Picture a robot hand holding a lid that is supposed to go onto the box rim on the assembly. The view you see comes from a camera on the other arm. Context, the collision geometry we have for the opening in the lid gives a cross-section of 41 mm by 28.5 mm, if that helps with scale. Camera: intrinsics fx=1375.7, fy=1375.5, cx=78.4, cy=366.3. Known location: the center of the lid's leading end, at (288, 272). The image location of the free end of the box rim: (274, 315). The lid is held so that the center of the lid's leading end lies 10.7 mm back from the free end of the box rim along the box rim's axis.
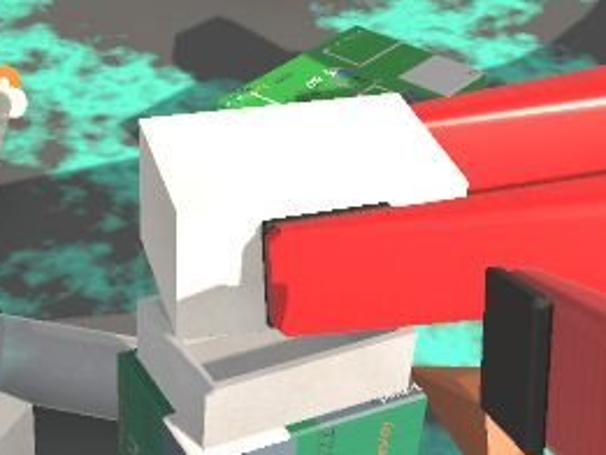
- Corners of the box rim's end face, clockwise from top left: (136, 299), (334, 247), (417, 331), (205, 392)
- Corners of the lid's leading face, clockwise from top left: (140, 238), (385, 212), (450, 309), (176, 341)
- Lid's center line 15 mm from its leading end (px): (292, 194)
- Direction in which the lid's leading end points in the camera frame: [0.04, 0.81, 0.59]
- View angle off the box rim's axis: 53°
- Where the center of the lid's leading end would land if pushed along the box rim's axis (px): (283, 322)
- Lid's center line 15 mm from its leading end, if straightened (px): (295, 197)
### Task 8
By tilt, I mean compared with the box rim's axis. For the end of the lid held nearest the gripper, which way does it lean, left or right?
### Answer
left
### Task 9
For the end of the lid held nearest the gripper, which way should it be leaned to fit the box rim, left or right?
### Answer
right
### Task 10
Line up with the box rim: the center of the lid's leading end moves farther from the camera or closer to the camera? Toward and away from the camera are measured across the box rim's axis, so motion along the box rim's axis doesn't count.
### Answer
Farther
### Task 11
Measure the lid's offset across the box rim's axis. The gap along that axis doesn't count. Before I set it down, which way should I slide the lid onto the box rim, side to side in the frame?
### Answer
Left
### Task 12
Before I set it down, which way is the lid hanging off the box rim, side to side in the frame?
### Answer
Right
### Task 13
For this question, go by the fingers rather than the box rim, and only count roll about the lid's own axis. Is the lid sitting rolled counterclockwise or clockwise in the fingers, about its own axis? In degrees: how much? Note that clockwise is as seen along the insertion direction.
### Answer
0°
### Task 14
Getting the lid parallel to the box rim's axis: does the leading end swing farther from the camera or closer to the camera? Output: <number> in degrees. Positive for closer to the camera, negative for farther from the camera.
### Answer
-3
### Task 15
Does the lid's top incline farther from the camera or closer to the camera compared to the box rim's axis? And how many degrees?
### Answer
3° farther
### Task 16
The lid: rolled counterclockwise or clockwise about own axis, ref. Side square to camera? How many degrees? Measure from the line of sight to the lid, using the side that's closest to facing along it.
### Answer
17° counterclockwise
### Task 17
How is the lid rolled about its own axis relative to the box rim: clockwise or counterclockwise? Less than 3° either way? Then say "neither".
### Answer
Clockwise
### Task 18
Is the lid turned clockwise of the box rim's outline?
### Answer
Yes.
